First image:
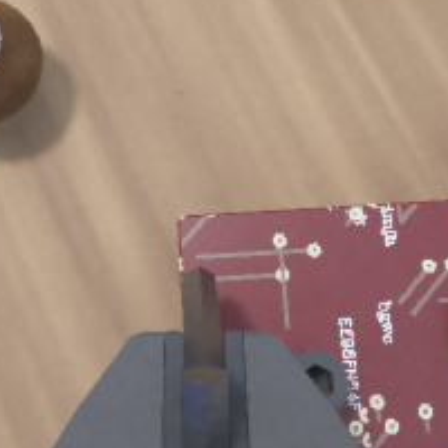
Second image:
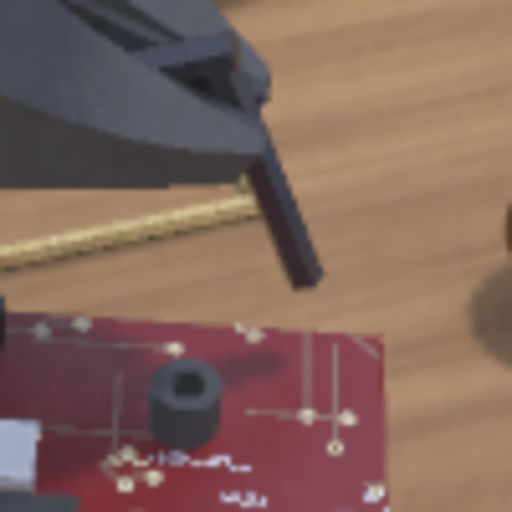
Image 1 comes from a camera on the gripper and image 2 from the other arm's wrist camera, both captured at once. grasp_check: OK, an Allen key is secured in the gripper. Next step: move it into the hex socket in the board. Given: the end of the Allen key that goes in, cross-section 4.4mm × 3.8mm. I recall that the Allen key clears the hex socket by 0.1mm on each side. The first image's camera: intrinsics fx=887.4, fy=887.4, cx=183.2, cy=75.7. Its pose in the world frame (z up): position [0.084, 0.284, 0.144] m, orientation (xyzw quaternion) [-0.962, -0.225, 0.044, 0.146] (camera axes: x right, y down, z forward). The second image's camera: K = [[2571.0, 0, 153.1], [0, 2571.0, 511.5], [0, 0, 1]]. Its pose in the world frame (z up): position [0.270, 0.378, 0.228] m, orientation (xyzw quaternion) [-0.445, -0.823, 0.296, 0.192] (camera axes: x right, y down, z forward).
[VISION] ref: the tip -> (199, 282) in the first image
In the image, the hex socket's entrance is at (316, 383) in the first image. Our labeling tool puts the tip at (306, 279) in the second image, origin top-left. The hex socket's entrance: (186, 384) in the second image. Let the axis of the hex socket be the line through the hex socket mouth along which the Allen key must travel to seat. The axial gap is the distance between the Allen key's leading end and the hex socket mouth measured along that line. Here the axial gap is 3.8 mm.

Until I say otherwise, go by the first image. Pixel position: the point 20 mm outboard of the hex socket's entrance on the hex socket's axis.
(341, 389)

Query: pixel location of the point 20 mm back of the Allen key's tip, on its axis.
(202, 343)

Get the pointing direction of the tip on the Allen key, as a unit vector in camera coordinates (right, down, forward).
[0.00, -0.08, 1.00]

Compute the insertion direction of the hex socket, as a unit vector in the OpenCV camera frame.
[0.02, 0.30, 0.95]

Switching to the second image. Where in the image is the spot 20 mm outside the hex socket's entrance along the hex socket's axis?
(198, 248)

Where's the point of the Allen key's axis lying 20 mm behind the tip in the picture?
(253, 146)

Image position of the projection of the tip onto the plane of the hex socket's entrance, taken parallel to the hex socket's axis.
(303, 304)

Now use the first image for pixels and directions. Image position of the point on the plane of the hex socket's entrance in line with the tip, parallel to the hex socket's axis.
(199, 285)

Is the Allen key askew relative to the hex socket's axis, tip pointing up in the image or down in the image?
Up

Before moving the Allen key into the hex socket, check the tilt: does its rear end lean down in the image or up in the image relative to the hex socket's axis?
Down

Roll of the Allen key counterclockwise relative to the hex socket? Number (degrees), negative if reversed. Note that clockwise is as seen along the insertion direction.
-3

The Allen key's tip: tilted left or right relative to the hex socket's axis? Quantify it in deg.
1° left

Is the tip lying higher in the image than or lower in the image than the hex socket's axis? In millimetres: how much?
12 mm higher
